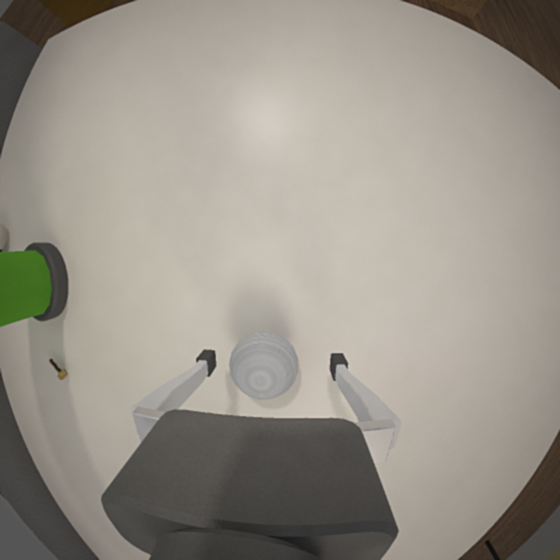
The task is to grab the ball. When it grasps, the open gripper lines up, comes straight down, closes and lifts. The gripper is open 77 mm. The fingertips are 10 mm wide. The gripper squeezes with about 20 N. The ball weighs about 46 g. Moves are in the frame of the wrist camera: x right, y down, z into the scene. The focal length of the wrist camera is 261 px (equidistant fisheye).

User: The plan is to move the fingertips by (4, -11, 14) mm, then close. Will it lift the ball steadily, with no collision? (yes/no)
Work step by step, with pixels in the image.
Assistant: Open fingertips: (225, 338) and (332, 341)
Their height above the table: 32 mm
Way in: clear.
The fingers overlap it by 14 mm from their tips.
They only catch its edge, so the first finger pushes it aside.
Answer: no
